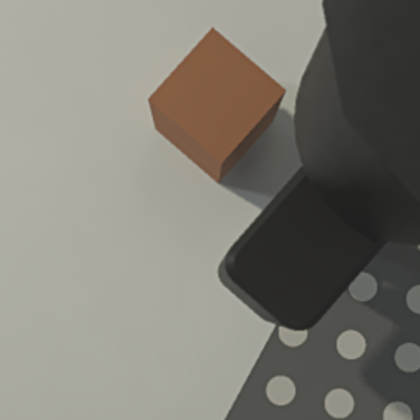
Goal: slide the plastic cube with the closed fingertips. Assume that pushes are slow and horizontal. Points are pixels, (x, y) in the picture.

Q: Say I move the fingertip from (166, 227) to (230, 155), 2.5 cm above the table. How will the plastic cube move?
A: It slides, and turns counterclockwise by about 25° (seen from above).
